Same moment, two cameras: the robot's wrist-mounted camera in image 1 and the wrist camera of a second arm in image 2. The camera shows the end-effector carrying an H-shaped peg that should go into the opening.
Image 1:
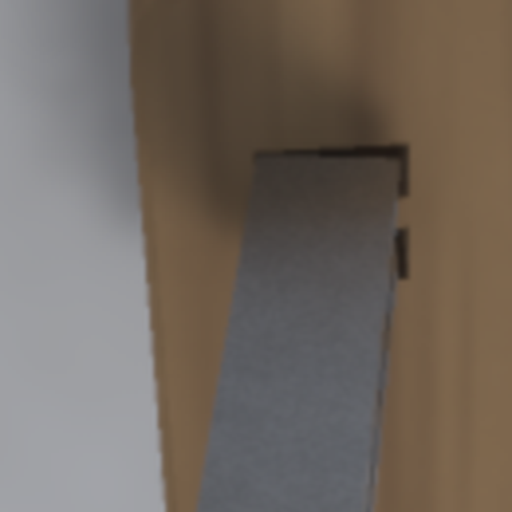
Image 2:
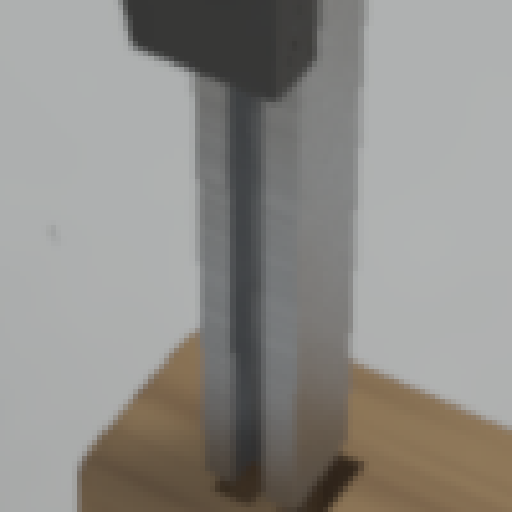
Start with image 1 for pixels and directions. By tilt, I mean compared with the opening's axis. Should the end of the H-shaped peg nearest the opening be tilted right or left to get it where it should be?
left

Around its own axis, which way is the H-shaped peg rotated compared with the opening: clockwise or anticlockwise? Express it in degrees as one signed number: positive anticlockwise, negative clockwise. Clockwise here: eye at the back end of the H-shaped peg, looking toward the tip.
-1.0

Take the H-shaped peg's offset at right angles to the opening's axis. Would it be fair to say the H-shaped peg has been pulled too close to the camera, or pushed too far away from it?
pulled

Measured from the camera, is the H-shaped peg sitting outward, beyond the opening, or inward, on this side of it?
Inward

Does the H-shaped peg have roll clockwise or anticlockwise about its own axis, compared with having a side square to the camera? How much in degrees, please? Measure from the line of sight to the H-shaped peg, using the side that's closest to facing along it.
7.0° anticlockwise
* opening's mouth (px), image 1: (332, 216)
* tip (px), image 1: (328, 216)
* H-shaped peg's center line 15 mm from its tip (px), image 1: (307, 375)
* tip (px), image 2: (276, 457)
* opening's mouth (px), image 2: (289, 476)
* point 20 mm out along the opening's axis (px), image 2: (309, 281)
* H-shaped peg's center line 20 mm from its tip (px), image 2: (277, 284)
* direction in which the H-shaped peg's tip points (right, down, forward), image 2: [0.10, 0.52, 0.85]
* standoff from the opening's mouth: 1.7 mm
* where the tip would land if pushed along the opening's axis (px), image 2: (274, 473)
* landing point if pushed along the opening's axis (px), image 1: (326, 199)
